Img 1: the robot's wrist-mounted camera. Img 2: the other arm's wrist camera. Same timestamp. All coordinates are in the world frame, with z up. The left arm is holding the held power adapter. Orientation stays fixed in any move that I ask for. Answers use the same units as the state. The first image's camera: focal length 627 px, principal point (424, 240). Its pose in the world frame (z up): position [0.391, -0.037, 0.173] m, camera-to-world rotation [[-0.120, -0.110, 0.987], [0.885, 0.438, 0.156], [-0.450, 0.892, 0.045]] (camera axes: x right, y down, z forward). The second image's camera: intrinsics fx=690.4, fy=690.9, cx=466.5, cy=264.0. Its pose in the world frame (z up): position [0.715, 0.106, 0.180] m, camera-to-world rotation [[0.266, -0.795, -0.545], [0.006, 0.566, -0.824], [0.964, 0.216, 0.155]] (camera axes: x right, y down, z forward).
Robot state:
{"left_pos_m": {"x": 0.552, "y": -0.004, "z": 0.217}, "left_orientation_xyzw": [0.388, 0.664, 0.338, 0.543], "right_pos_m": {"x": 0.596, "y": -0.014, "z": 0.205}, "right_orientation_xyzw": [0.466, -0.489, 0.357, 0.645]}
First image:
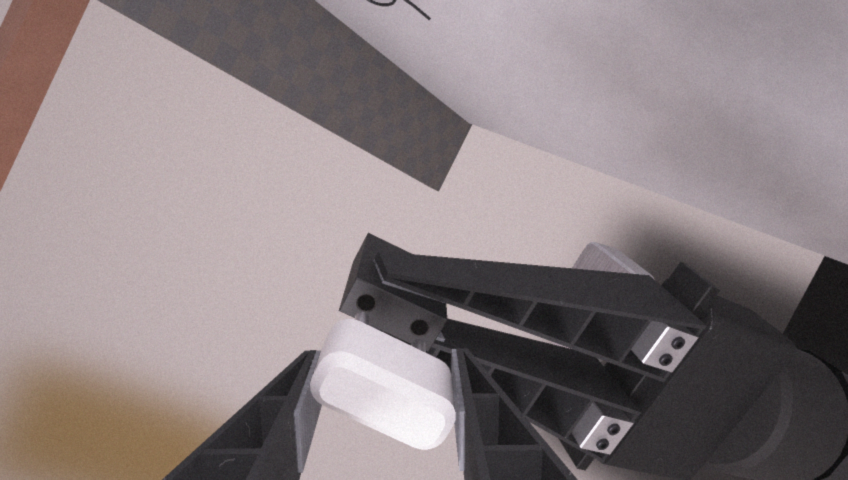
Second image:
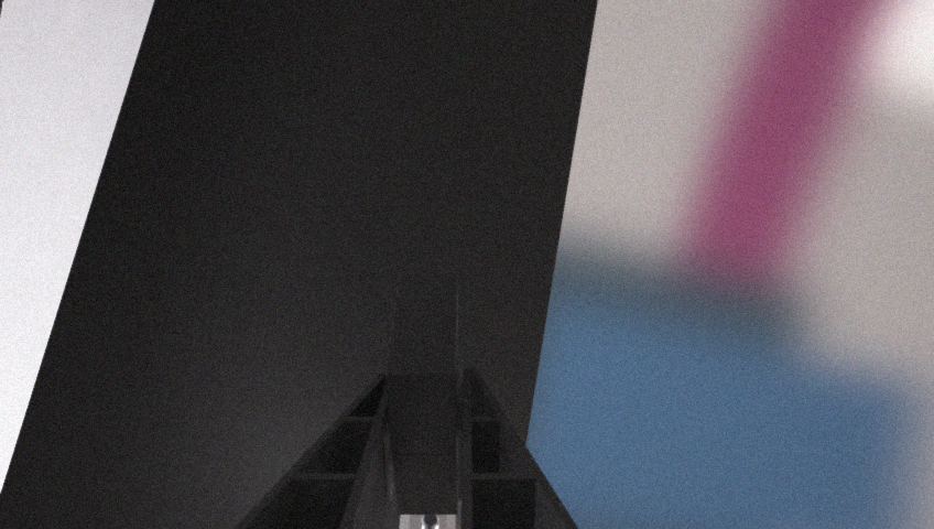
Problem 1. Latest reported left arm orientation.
[0.388, 0.664, 0.338, 0.543]
